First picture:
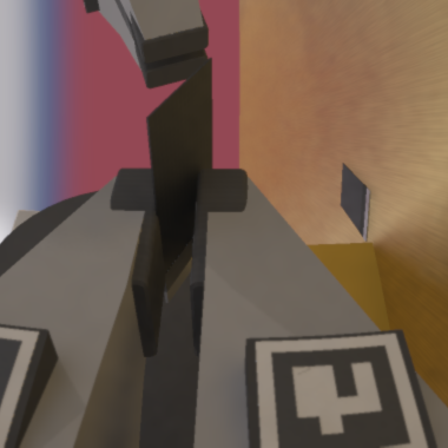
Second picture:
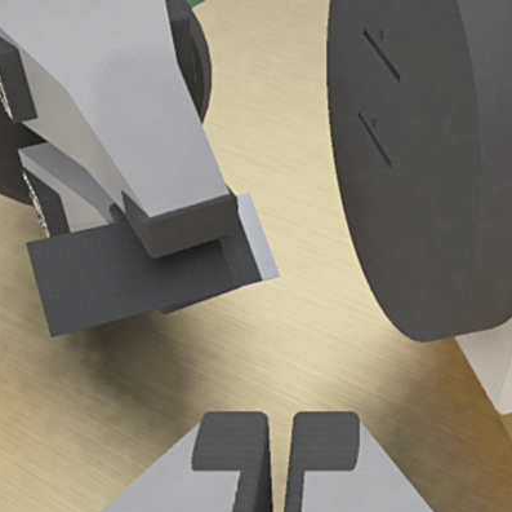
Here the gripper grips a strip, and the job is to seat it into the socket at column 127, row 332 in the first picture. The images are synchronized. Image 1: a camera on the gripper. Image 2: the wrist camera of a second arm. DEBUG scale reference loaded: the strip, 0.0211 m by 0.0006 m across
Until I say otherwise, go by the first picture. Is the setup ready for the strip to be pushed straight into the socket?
No. Swing the strip's tail end 2° to the left and 7° toward the viewer, pivoting on its leading end. Twist it 26° anticlockwise, as seen from its tail end. Shift the strip 18.1 mm to the left. Then push it straight in.
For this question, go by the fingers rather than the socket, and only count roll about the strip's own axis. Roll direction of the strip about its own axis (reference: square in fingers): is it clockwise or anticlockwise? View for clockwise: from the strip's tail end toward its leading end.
clockwise
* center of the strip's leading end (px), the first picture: (190, 269)
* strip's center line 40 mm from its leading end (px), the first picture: (183, 123)
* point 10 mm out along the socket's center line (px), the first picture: (121, 315)
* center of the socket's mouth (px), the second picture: (372, 138)
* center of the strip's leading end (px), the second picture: (264, 233)
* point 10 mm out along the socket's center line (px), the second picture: (328, 144)
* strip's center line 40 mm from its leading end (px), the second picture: (78, 279)
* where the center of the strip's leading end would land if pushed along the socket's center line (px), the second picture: (373, 216)
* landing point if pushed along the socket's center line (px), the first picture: (195, 318)
